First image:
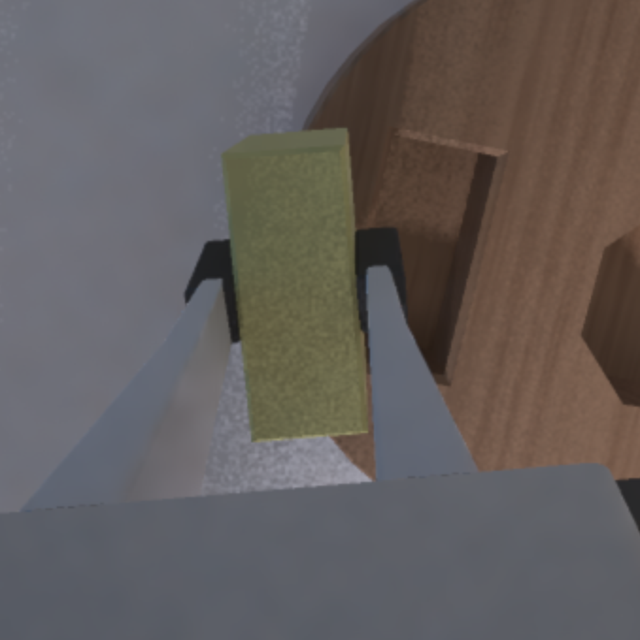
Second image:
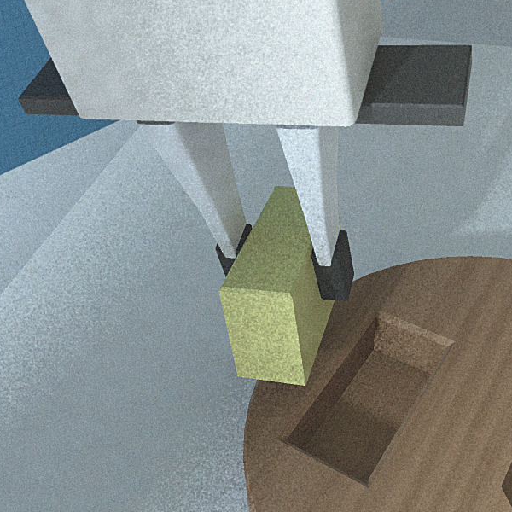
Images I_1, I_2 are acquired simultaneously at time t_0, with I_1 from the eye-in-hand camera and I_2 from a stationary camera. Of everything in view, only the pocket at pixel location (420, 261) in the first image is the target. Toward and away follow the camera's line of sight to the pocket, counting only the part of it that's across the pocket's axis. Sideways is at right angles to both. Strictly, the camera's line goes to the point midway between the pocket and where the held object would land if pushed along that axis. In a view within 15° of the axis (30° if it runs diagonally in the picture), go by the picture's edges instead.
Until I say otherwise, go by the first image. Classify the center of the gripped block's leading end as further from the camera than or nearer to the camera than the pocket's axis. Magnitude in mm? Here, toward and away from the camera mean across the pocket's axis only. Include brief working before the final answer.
The first image: leading end at (309, 247), pocket at (420, 261)
The second image: leading end at (295, 321), pocket at (371, 387)
Let g be the gap along the axis, d the offset away from the first image's camera, and s the offset to the right in the first image
s ≈ -23.7 mm
In the first image it looks -16.3 mm out along the axis: 0.34 g + 0.92 d + 0.18 s = -16.3
In the second image it looks 19.1 mm out along the axis: 0.63 g - 0.77 d + 0.12 s = 19.1
Solving: g = 13.0 mm, d = -17.9 mm
=> Nearer, 17.9 mm

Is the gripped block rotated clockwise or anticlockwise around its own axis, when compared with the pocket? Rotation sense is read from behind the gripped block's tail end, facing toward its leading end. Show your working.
Across its leading end, its midline runs from (266, 251) to (352, 244)
Matched to the pocket, that would run from (267, 239) to (351, 256)
So it's rolled about 17° anticlockwise
=> Anticlockwise

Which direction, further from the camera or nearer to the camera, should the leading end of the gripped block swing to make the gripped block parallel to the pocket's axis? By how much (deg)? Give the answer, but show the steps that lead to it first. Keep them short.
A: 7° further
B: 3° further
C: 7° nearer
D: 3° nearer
Leading end at (309, 247)
30 mm back along its center line: (299, 288)
If it were straight, that would be at (315, 291)
The difference has a component of 8.5 px nearer to the camera
At about 5.06 px/mm, that's 8.5 / 5.06 = 1.7 mm
Its tail end leans asin(1.7 / 30) = 3° that way, so its leading end points further from the camera
=> D
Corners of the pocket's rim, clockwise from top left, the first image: (394, 135), (500, 157), (445, 378), (343, 362)
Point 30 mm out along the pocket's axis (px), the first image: (447, 302)
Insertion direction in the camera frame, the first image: [-0.13, -0.16, 0.98]
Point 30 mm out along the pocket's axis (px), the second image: (374, 321)
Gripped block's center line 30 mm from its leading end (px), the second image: (284, 250)
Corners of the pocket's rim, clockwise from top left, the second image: (375, 313), (447, 343), (366, 479), (285, 436)
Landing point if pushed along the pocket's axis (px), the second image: (296, 348)
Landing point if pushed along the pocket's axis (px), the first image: (307, 233)

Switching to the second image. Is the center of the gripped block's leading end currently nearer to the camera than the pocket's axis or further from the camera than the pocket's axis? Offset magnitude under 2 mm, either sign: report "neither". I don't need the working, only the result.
Further

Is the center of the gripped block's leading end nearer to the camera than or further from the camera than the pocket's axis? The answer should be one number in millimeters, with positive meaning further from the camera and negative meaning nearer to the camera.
16.2

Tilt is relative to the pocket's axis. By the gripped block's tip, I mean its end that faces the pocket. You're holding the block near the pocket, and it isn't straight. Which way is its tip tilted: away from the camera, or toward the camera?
toward

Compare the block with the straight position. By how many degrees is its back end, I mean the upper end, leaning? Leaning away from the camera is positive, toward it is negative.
+3°

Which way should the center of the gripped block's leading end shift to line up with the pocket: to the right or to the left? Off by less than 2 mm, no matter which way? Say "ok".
Right

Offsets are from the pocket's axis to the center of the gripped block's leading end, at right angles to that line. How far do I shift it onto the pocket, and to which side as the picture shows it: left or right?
24.9 mm to the right
